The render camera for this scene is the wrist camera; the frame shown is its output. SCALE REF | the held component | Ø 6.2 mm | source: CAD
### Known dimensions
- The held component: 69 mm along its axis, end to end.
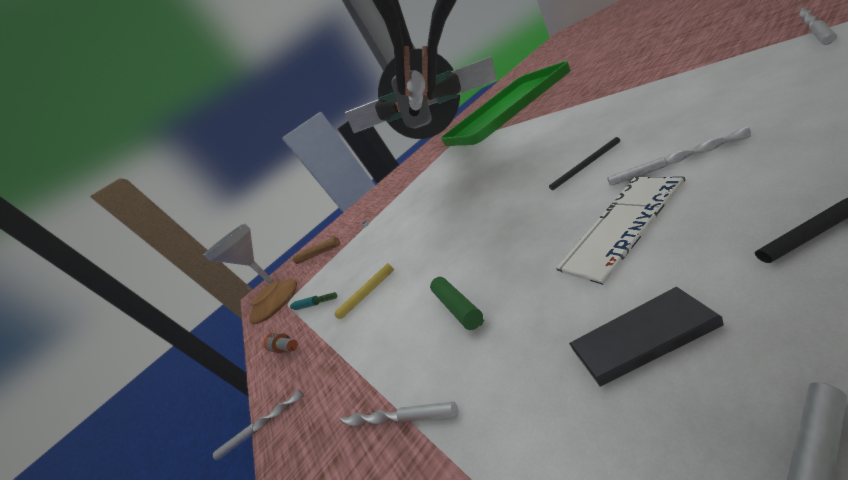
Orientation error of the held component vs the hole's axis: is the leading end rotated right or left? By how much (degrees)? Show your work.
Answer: Leading end at (415, 104)
50 mm back along its center line: (415, 90)
If it were straight, that would be at (402, 90)
The difference has a component of 13.5 px right
At about 2.67 px/mm, that's 13.5 / 2.67 = 5.1 mm
Its tail end leans asin(5.1 / 50) = 6° that way, so its leading end points left
Answer: 6° left
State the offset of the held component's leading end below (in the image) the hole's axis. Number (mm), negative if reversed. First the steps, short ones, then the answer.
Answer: Leading end at (415, 104), hole at (414, 110)
Gap along the axis ≈ 18.5 mm
Pushed straight in, it lands at (418, 107)
Its miss has a component of 3.3 px up in the image
Scale that way ≈ 1.84 px/mm
Offset = 3.3 / 1.84 = 1.8 mm
Answer: -1.8
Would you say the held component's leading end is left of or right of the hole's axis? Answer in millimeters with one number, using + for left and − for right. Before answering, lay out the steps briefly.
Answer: Leading end at (415, 104), hole at (414, 110)
Gap along the axis ≈ 18.5 mm
Pushed straight in, it lands at (418, 107)
Its miss has a component of 4.7 px right
Scale that way ≈ 1.7 px/mm
Offset = 4.7 / 1.7 = 2.8 mm
Answer: -2.8
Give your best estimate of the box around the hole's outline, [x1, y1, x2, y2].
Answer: [408, 104, 419, 116]
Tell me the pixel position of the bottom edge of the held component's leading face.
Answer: (415, 109)
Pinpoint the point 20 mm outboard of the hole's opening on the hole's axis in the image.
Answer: (410, 107)
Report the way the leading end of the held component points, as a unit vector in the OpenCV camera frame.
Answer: [-0.03, -0.31, 0.95]
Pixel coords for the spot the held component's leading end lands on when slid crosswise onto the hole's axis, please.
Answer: (410, 107)
